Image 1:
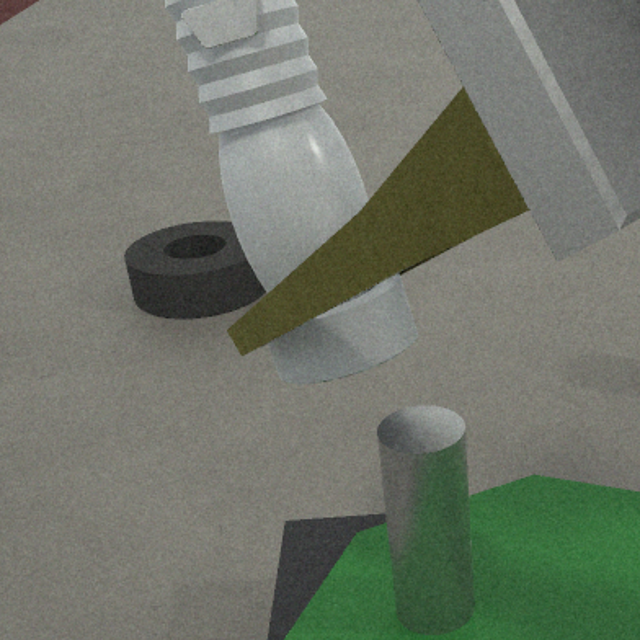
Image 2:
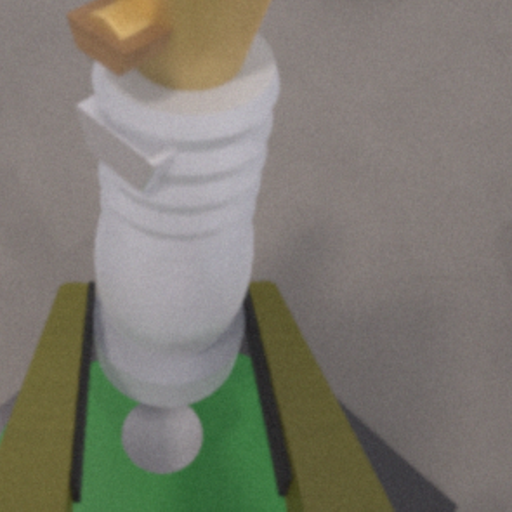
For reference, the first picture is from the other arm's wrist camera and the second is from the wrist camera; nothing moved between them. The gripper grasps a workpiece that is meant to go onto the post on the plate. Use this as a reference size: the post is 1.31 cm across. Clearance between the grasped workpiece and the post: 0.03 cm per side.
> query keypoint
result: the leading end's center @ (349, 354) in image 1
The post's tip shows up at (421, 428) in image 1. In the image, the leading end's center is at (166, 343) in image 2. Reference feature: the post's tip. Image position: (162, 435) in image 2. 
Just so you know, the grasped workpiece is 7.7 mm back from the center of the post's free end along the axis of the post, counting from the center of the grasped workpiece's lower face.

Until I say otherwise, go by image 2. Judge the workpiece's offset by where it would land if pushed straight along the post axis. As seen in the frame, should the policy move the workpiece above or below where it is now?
Below

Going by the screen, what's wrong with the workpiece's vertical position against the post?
It's high

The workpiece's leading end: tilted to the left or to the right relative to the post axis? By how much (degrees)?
right, 0.6 degrees

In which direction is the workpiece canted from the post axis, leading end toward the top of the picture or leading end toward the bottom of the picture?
down

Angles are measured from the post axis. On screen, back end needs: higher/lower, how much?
Lower, 16.5°
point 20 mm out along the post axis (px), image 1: (411, 307)
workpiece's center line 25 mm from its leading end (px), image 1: (295, 195)
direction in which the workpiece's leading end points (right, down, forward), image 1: [0.26, 0.90, 0.35]
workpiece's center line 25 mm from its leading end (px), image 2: (173, 254)
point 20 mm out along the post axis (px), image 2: (169, 433)
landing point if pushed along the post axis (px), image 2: (164, 350)
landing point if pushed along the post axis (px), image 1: (354, 397)
